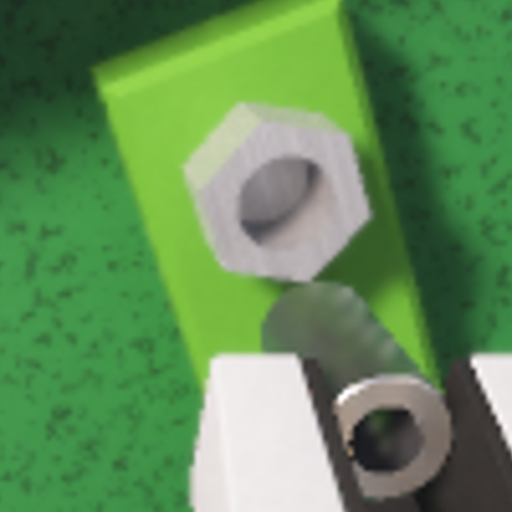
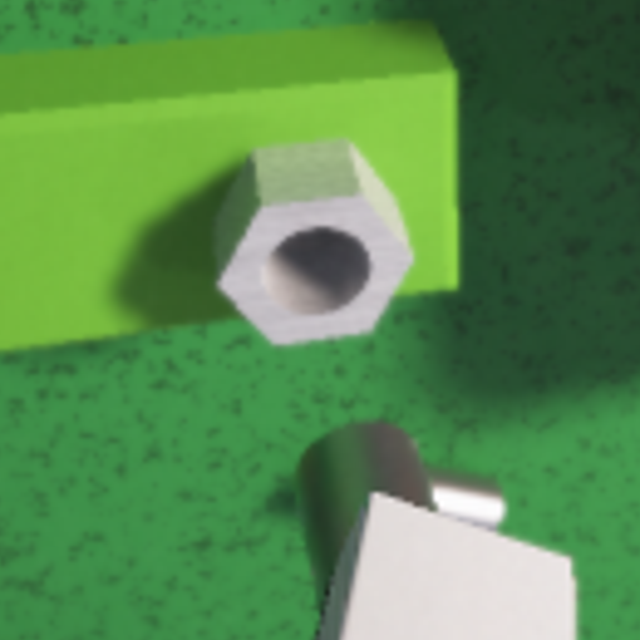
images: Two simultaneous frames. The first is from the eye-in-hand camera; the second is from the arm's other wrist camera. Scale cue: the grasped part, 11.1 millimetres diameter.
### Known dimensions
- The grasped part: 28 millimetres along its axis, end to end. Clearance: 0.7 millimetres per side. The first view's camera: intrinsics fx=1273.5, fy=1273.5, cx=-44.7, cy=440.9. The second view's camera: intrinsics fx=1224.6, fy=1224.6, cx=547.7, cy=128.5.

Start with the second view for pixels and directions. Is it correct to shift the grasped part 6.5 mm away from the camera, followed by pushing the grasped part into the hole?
No. Swing the grasped part's rear end 3° left, pivoting on its tip. Then make that move, and slide it straight in.
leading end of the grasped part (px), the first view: (315, 333)
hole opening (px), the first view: (285, 204)
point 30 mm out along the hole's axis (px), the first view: (350, 276)
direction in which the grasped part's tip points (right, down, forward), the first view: [0.05, -0.40, 0.92]
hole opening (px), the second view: (317, 272)
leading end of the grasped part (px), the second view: (357, 472)
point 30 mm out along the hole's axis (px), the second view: (351, 450)
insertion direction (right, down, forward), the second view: [-0.27, -0.47, 0.84]
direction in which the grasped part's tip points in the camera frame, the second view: [-0.32, -0.44, 0.84]
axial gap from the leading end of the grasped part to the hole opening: 39.7 mm
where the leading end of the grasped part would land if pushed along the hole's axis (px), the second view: (309, 225)
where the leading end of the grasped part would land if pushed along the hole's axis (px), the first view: (237, 225)
